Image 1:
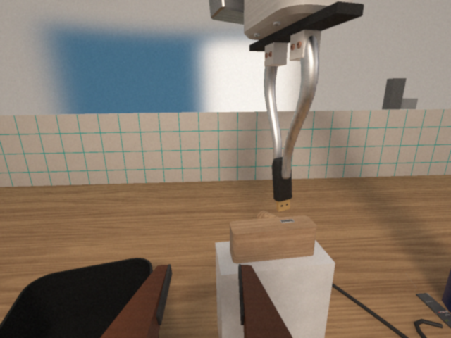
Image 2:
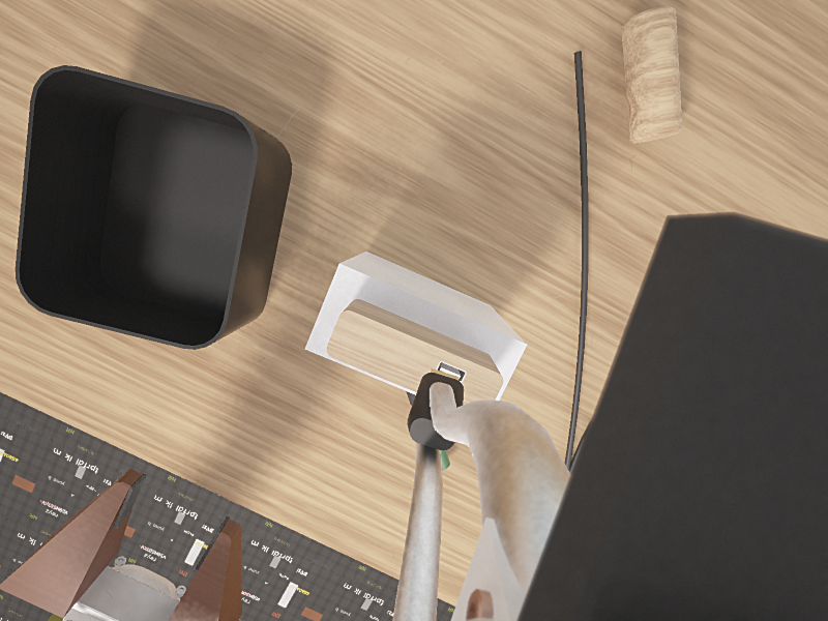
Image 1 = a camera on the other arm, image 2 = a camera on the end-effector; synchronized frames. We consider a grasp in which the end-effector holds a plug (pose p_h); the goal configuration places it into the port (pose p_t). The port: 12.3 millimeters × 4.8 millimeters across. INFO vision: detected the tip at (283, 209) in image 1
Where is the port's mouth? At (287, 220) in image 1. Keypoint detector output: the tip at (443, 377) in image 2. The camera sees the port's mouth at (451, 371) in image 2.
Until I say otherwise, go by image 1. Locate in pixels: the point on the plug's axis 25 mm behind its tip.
(282, 185)
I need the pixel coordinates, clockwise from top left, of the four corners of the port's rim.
(280, 220), (292, 219), (294, 221), (282, 222)
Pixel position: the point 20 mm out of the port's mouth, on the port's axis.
(288, 202)
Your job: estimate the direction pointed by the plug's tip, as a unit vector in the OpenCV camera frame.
[0.12, 0.93, 0.35]
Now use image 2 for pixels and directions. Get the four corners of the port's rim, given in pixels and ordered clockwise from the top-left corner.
(440, 361), (465, 372), (461, 381), (436, 371)
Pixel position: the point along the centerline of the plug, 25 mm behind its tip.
(439, 400)
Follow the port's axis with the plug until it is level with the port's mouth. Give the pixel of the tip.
(442, 367)
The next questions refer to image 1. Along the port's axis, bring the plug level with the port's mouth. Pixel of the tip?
(282, 221)
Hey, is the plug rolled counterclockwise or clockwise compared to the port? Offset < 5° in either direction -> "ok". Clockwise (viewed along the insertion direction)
Counterclockwise
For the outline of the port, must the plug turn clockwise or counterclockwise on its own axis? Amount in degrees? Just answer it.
8° clockwise
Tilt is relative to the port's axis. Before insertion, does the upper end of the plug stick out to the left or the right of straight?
left
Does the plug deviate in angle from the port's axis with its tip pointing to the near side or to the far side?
Far side
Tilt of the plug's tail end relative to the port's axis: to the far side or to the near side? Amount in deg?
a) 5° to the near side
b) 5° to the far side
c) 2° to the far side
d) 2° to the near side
a
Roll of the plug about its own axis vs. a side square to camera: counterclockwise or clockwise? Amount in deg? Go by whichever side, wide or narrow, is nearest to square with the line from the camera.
Hard to tell from this view: probably between 12° counterclockwise and 48° counterclockwise. I'd look again from closer, or from another side.
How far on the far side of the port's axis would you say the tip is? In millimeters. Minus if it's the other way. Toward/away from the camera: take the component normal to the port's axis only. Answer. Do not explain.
-1.6
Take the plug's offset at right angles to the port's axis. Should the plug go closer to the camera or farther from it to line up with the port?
Farther
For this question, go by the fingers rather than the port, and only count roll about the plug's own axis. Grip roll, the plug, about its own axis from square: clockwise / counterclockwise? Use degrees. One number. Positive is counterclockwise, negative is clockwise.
0
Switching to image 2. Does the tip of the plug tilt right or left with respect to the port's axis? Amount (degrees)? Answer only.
7° right
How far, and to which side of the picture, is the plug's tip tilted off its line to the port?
7° to the right
